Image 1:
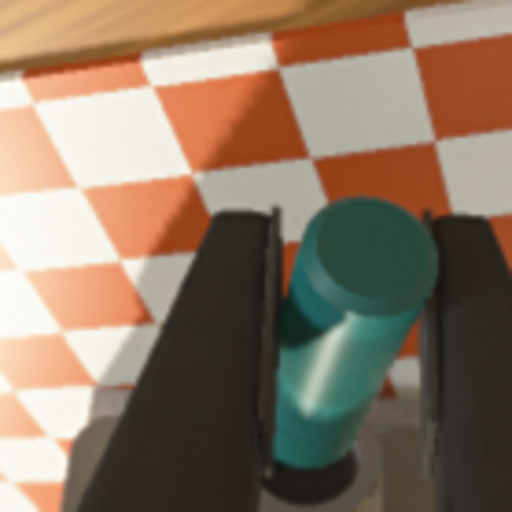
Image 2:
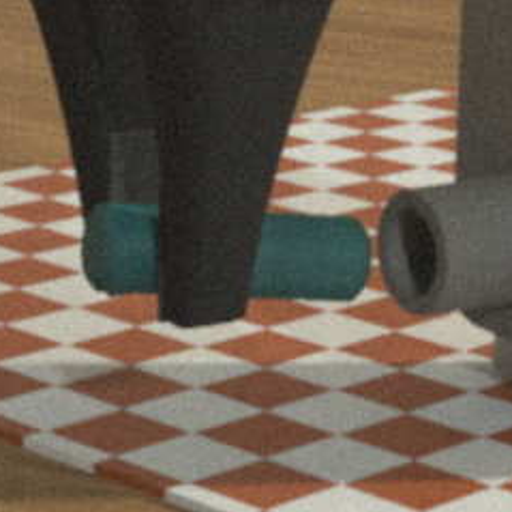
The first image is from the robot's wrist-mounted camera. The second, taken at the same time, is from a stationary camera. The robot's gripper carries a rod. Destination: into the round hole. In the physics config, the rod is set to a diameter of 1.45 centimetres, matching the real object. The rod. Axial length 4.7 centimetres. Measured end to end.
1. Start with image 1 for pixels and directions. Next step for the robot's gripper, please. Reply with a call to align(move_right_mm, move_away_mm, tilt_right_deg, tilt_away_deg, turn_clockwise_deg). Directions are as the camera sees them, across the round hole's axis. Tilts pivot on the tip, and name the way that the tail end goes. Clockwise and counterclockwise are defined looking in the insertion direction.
align(0.0, 0.3, -9, 8, 0)
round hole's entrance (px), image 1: (306, 458)
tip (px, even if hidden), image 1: (304, 421)
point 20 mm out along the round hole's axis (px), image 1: (302, 385)
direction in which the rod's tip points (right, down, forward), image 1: [-0.21, 0.65, 0.73]
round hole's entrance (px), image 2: (411, 253)
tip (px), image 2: (357, 259)
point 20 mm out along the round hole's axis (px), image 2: (313, 267)
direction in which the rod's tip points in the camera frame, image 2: [0.89, 0.07, 0.46]
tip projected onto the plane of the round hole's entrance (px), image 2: (411, 251)
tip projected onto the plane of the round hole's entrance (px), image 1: (306, 460)
